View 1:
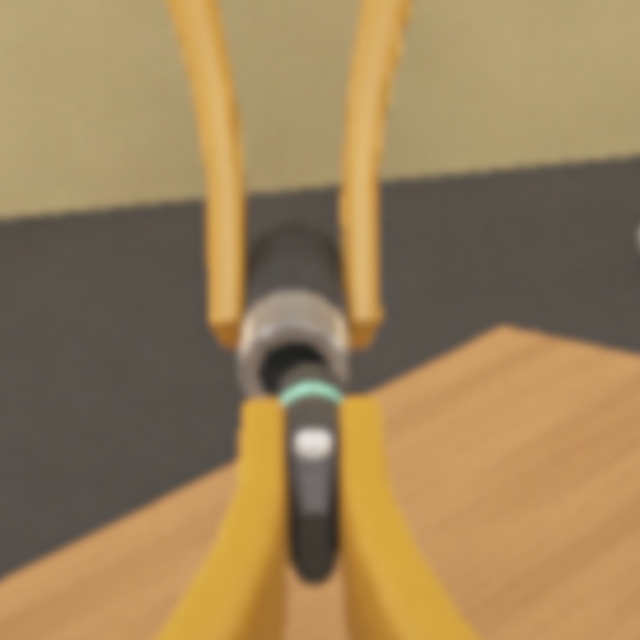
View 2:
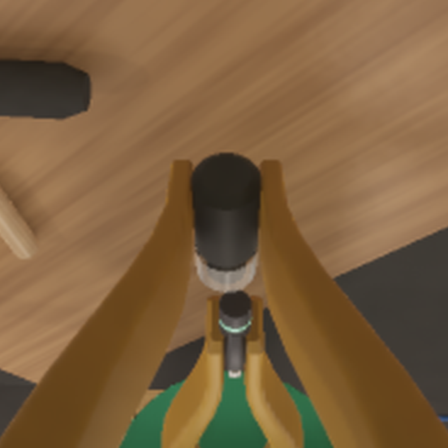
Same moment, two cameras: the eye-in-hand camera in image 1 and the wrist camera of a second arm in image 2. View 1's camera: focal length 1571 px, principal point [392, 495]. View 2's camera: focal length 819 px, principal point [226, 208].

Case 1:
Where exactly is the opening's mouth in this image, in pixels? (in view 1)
[294, 374]
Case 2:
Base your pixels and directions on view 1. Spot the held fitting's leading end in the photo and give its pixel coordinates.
[312, 394]
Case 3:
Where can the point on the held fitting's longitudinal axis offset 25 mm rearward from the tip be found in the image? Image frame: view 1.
[314, 523]
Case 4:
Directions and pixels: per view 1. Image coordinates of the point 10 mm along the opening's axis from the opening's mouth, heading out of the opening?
[294, 417]
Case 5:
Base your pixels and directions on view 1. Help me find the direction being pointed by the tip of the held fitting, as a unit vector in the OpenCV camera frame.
[-0.05, -0.50, 0.86]
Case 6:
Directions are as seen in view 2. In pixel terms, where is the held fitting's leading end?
[235, 303]
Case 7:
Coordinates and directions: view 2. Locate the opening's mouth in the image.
[226, 266]
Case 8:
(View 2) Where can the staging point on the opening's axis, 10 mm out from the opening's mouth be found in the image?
[226, 289]
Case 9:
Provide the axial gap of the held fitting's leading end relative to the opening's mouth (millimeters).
10.6 mm
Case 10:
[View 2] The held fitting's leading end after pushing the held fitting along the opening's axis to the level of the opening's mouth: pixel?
[235, 279]
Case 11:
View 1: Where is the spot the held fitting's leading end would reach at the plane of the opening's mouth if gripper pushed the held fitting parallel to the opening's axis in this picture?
[311, 349]
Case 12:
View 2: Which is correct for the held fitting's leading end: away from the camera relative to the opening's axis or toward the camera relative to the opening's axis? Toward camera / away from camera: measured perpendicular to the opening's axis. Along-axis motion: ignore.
toward
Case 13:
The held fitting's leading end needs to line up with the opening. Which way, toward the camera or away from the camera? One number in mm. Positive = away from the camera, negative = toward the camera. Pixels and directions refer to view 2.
2.9
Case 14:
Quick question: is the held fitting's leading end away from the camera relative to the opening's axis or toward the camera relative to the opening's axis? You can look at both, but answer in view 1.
toward
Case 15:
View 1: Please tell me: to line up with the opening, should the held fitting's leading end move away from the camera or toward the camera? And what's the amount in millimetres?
away, 2.9 mm
